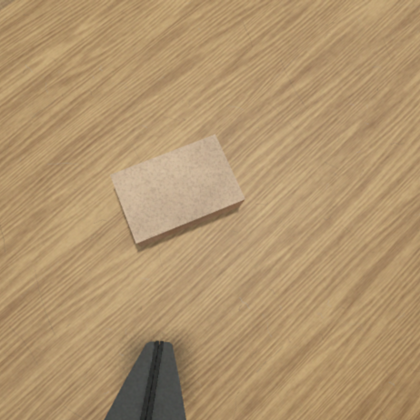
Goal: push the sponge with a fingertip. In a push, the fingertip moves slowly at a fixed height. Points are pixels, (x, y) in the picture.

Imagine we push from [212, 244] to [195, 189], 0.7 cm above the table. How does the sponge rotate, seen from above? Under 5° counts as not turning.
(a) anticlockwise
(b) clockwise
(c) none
a

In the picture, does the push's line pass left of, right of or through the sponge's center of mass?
Right of it

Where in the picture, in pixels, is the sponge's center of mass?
[177, 191]

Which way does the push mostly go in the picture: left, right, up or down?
up
